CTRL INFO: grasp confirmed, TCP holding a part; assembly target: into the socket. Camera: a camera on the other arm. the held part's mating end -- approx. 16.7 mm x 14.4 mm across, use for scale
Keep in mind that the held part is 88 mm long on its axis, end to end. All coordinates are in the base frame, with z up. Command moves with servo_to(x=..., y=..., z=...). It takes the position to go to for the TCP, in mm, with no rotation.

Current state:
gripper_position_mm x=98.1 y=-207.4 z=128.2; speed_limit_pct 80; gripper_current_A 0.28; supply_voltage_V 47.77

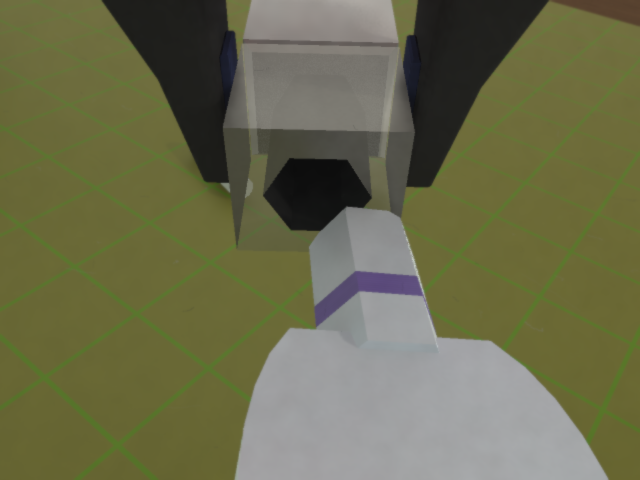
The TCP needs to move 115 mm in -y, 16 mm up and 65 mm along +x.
servo_to(x=163.1, y=-322.4, z=144.2)
